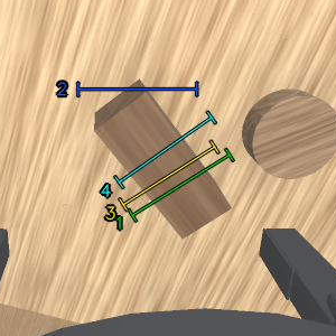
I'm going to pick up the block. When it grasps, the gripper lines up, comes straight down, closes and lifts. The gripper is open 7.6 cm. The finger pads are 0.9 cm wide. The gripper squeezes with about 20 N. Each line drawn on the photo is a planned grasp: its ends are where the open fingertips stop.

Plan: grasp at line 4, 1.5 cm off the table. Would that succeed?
Yes
